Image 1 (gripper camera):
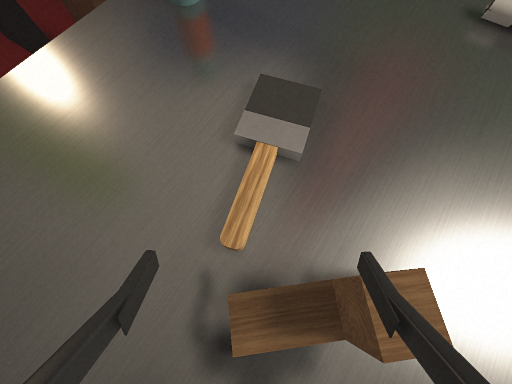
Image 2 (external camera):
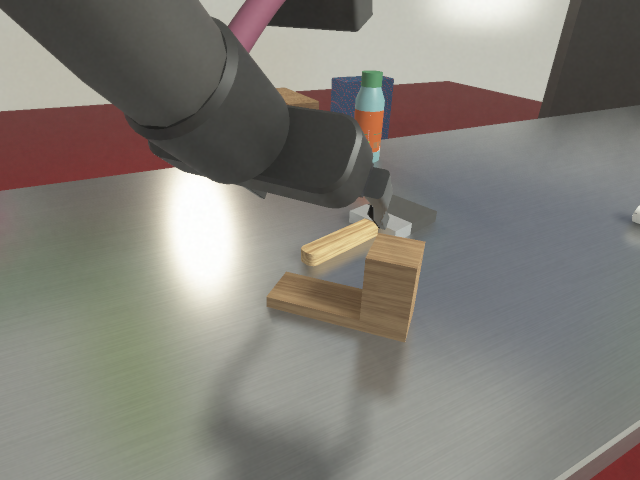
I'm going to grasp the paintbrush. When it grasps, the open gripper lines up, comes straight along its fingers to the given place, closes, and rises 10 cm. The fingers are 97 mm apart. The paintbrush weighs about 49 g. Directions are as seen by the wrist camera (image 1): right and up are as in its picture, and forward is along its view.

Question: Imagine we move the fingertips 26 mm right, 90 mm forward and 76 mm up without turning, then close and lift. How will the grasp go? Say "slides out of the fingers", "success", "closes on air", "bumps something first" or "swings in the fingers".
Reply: success

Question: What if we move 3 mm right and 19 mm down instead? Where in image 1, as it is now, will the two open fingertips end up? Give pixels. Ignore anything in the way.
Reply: [164, 296] and [366, 298]

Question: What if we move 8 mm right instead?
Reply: [174, 258] and [375, 259]

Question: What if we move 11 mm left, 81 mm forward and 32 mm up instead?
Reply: [184, 192] and [303, 193]

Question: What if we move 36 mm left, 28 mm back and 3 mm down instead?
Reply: [30, 287] and [292, 289]

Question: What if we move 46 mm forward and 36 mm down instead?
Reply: [185, 293] and [330, 295]

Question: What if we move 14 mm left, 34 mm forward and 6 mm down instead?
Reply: [157, 254] and [314, 255]
